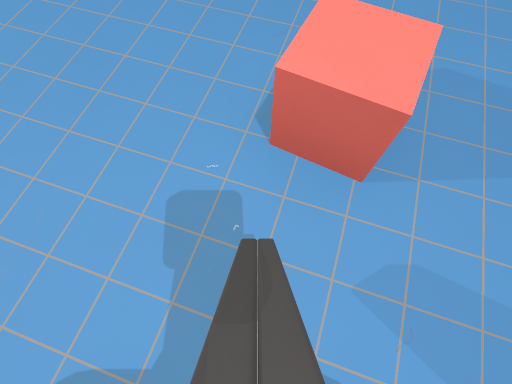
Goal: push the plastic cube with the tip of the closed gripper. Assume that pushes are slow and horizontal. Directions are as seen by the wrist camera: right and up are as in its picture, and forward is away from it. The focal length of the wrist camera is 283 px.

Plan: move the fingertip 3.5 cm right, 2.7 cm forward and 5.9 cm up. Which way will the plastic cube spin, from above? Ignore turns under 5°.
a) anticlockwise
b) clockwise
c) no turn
c

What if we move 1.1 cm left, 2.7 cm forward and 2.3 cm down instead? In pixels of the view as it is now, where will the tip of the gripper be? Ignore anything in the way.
(232, 296)

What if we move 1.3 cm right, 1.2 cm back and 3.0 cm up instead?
(301, 166)
